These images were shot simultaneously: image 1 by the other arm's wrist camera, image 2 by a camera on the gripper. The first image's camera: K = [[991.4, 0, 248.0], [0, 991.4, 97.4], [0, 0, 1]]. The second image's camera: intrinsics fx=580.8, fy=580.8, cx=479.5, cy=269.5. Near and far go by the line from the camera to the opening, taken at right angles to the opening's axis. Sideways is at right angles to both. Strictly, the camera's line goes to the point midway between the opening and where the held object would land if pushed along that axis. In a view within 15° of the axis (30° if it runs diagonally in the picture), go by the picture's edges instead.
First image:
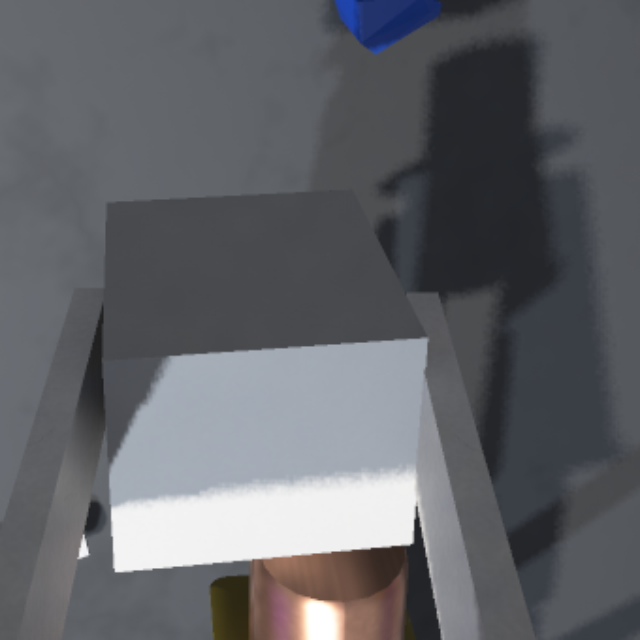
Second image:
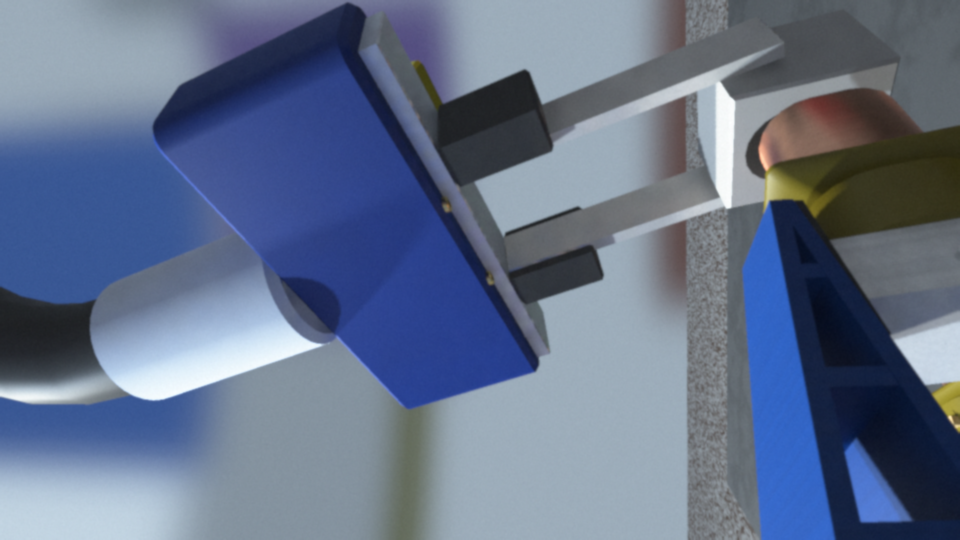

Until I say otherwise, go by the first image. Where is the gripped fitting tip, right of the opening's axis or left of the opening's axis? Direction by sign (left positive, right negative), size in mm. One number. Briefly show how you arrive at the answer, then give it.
Tip at [326, 526], opening at [247, 455]
Gap along the axis ≈ 12.5 mm
Pushed straight in, it lands at [329, 457]
Its miss has a component of 81.5 px right
Scale that way ≈ 6.97 px/mm
Offset = 81.5 / 6.97 = 11.7 mm
=> -11.7
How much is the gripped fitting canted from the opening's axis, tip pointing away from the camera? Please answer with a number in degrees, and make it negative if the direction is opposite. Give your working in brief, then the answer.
Tip at [326, 526]
20 mm back along its center line: [323, 633]
If it were straight, that would be at [323, 627]
The difference has a component of 6.0 px closer to the camera
At about 5.51 px/mm, that's 6.0 / 5.51 = 1.1 mm
Its tail end leans asin(1.1 / 20) = 3° that way, so its tip points farther from the camera
=> 3
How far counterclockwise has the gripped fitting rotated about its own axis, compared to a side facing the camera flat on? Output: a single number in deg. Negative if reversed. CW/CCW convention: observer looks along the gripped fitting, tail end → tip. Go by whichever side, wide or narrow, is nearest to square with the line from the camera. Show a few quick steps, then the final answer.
Across its tip, its midline runs from [256, 530] to [396, 521]
Square to the camera, that would run from [256, 521] to [398, 531]
So it's rolled about 11° clockwise
=> -11
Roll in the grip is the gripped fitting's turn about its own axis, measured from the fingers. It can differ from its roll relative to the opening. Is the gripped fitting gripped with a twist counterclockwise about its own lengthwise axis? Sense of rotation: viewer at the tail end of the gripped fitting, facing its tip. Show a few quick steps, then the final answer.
Across its tip, its midline runs from [256, 530] to [396, 521]
Square in the fingers, that would run from [260, 543] to [389, 509]
So it's rolled about 15° counterclockwise
=> yes
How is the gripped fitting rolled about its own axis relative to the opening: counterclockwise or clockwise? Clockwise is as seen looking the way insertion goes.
counterclockwise
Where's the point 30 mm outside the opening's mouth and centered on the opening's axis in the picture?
[247, 613]
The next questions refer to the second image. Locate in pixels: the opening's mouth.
[805, 142]
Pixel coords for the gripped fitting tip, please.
[824, 131]
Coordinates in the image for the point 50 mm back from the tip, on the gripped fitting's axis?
[926, 281]
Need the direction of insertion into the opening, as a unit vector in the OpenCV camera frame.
[-0.01, -0.70, 0.72]
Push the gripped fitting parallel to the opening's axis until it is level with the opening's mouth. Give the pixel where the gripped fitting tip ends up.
[803, 106]
